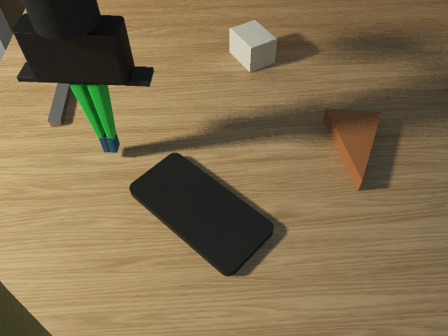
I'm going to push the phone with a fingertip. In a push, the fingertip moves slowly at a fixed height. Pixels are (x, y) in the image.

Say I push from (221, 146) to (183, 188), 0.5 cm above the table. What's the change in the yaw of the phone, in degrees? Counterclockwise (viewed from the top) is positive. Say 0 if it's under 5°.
22
